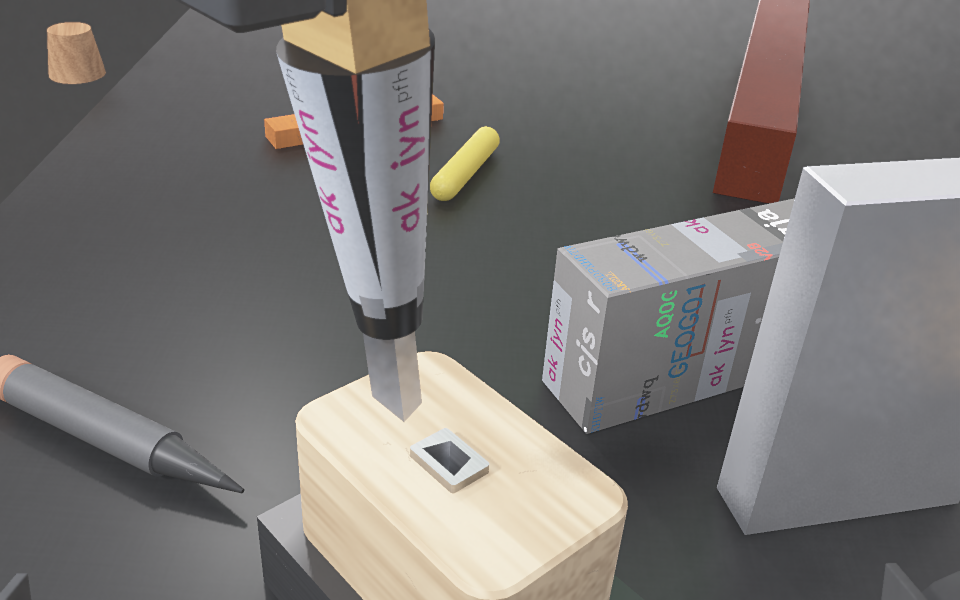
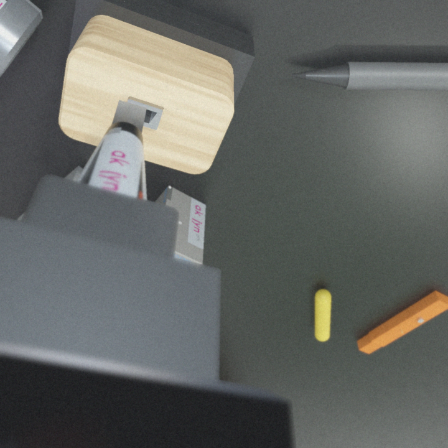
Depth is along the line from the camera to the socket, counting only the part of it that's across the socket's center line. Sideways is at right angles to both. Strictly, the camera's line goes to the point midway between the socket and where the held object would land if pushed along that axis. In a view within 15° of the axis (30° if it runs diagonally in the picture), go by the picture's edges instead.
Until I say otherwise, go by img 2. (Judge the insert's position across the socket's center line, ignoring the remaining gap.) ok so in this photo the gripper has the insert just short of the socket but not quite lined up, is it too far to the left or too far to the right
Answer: too far to the left
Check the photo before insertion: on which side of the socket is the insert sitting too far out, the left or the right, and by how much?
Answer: The left, 4.1 mm
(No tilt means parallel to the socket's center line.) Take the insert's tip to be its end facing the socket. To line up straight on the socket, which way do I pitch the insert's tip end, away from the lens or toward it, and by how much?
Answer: Toward the lens, 6°
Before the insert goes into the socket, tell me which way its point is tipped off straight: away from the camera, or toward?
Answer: Away
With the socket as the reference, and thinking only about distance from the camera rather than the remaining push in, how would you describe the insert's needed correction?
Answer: Further from the camera
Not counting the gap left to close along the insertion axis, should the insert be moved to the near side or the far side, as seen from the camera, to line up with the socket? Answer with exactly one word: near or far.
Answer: far
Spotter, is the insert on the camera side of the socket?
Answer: Yes
